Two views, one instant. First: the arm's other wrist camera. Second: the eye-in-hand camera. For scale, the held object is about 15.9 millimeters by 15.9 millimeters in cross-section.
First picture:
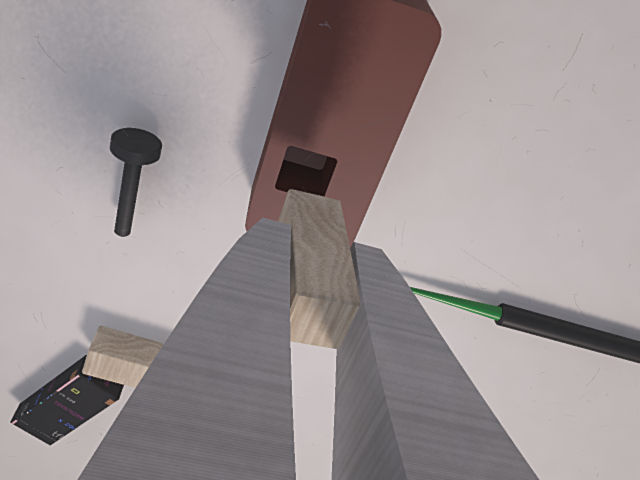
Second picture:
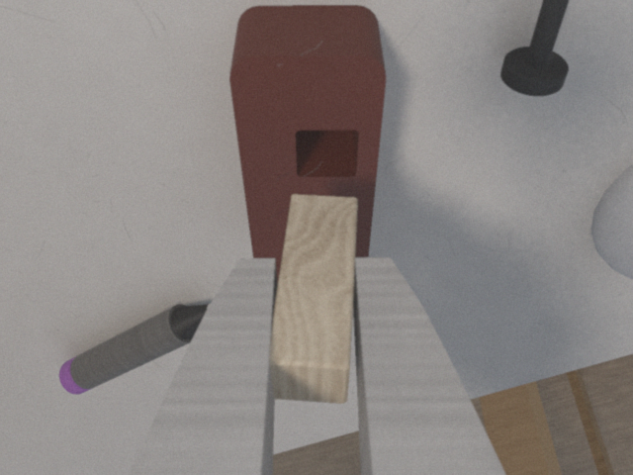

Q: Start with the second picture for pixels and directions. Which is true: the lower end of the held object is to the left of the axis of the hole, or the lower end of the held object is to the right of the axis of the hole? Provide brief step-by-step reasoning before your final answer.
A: Tip at (324, 216), hole at (326, 154)
Gap along the axis ≈ 23.9 mm
Pushed straight in, it lands at (322, 153)
Its miss has a component of 3.9 px left
Scale that way ≈ 3.64 px/mm
Offset = 3.9 / 3.64 = 1.1 mm
Answer: left

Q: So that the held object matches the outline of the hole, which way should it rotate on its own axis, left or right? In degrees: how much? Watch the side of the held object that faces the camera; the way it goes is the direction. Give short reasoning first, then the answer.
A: Across its tip, its midline runs from (295, 215) to (353, 218)
Matched to the hole, that would run from (295, 215) to (353, 218)
So it's rolled about 0°
Answer: 0°

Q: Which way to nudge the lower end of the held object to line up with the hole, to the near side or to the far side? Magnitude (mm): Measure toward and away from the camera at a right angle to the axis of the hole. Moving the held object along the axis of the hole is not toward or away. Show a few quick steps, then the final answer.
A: The second picture: tip at (324, 216), hole at (326, 154)
The first picture: tip at (307, 215), hole at (305, 174)
Let g be the gap along the axis, d the offset away from the second picture's camera, and s the offset to the right in the second picture
s ≈ -1.1 mm
In the second picture it looks 15.3 mm out along the axis: 0.65 g + 0.76 d = 15.3
In the first picture it looks 12.1 mm out along the axis: 0.48 g - 0.85 d - 0.2 s = 12.1
Solving: g = 24.0 mm, d = -0.4 mm
Answer: far side, 0.4 mm

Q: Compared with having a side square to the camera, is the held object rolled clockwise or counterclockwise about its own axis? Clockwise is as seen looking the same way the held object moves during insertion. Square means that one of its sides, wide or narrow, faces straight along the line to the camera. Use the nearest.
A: counterclockwise

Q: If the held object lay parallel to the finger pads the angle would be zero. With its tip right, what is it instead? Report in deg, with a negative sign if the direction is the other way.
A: 5
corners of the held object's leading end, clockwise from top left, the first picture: (290, 189), (338, 200), (323, 239), (276, 230)
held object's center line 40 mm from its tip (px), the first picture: (318, 307)
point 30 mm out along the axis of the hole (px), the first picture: (303, 225)
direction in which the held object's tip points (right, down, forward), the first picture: [-0.08, -0.59, 0.80]
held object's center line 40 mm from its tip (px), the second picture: (310, 360)
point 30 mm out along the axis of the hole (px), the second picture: (329, 236)
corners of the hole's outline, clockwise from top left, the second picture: (295, 130), (359, 129), (356, 176), (296, 177)
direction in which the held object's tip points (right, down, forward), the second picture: [0.08, -0.75, 0.65]
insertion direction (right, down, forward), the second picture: [-0.01, -0.75, 0.66]
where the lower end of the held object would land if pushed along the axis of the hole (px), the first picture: (308, 176)
